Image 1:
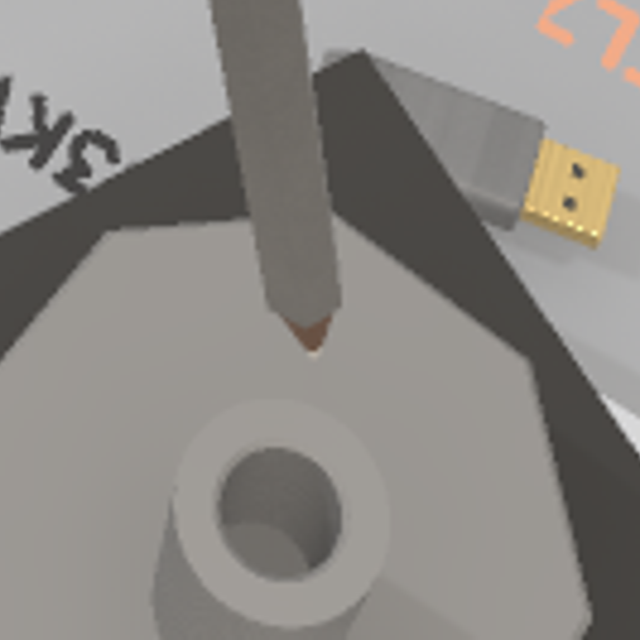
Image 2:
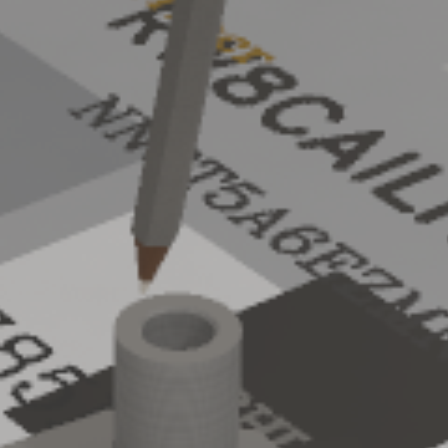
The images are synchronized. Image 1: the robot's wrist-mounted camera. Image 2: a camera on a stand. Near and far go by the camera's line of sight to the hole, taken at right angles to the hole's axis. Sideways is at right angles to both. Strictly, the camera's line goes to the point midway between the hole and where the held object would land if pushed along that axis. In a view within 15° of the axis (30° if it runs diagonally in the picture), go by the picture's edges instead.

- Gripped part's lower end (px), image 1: [314, 355]
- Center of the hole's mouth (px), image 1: [281, 509]
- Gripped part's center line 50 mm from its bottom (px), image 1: [264, 54]
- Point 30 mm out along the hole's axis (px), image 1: [319, 405]
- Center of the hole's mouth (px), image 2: [177, 327]
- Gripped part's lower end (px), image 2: [143, 292]
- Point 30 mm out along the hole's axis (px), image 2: [181, 164]
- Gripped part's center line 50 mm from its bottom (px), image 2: [191, 41]
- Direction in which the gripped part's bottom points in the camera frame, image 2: [-0.12, 0.67, 0.73]
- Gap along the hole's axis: 12.3 mm
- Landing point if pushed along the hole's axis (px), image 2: [142, 358]
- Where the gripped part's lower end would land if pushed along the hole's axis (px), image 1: [300, 398]
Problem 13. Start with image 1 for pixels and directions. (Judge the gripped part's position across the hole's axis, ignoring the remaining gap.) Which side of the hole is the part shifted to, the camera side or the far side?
The far side, 10.3 mm.
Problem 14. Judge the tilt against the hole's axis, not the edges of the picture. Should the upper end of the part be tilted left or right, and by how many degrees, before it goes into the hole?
Right, 13 degrees
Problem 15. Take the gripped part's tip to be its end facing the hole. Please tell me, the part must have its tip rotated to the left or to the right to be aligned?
To the left.
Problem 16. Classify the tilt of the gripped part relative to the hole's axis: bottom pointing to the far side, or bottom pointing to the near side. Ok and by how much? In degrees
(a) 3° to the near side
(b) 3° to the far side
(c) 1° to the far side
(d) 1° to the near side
a
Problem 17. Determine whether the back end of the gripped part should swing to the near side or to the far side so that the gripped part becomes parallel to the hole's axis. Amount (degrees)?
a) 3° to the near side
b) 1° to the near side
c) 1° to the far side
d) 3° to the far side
a
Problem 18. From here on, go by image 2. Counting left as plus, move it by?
-5.6 mm
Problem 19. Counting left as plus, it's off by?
5.6 mm
